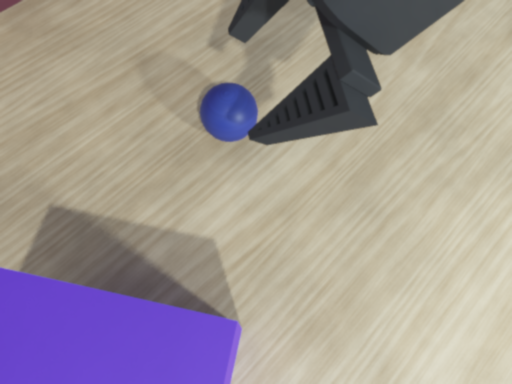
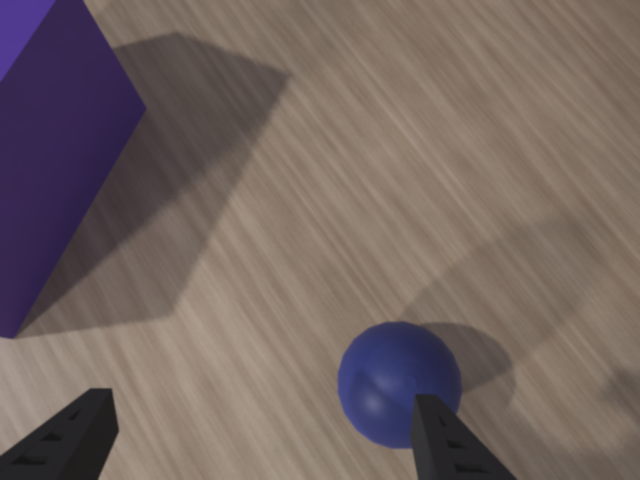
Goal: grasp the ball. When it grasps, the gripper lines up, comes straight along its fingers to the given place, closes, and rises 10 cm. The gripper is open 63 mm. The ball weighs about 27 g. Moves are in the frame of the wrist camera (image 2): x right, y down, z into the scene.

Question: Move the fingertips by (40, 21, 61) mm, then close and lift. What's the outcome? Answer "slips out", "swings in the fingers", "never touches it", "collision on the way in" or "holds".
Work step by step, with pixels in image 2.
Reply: Open fingertips: (310, 413) and (500, 417)
Their height above the table: 36 mm
Way in: clear.
The fingers overlap it by 5 mm from their tips.
They meet a corner or a slope.
That's too steep for friction to hold.
Answer: slips out

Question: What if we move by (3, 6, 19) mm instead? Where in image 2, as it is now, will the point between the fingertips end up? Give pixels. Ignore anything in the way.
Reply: (285, 409)

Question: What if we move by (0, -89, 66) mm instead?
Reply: (285, 86)

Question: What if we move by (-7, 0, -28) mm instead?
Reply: (204, 472)
